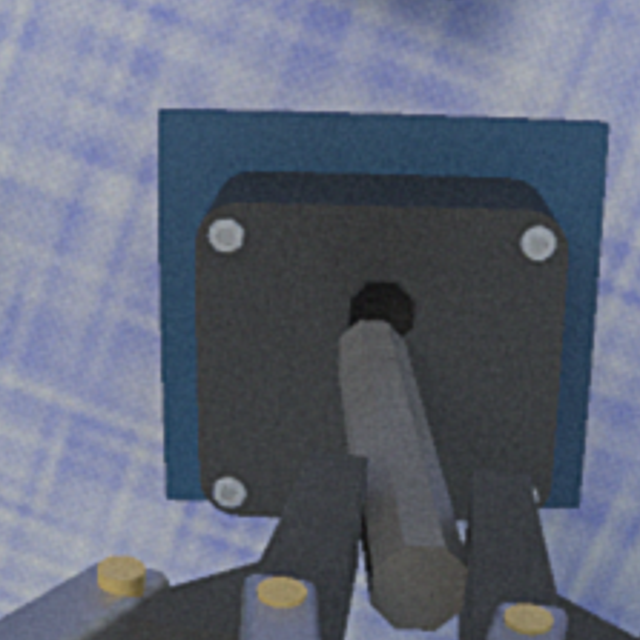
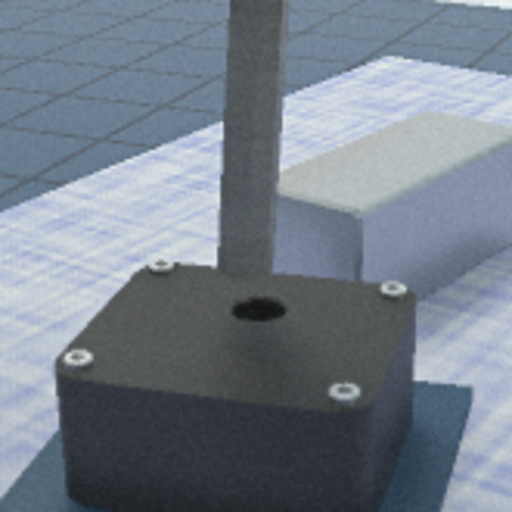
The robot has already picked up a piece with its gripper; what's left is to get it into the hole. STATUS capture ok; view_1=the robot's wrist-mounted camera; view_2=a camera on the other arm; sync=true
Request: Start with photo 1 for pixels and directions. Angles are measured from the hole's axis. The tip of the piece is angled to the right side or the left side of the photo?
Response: It is angled to the left side.
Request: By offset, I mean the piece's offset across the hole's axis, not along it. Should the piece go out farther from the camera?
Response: No
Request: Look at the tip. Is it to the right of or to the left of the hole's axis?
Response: Left
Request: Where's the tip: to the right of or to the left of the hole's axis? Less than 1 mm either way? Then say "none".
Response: Left
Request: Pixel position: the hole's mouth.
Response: (381, 315)
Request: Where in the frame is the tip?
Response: (370, 352)
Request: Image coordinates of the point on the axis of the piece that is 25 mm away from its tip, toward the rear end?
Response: (382, 408)
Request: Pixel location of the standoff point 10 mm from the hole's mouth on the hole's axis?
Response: (382, 333)
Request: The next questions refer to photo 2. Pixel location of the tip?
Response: (245, 268)
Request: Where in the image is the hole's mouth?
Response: (258, 308)
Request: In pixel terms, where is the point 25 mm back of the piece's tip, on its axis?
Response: (251, 152)
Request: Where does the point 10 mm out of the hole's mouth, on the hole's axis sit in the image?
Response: (258, 264)
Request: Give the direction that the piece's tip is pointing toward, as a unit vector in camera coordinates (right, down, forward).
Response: [-0.08, 0.92, 0.38]
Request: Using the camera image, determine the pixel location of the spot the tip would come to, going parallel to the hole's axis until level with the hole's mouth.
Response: (246, 314)
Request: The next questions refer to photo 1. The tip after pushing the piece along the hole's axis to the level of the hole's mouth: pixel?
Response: (370, 332)
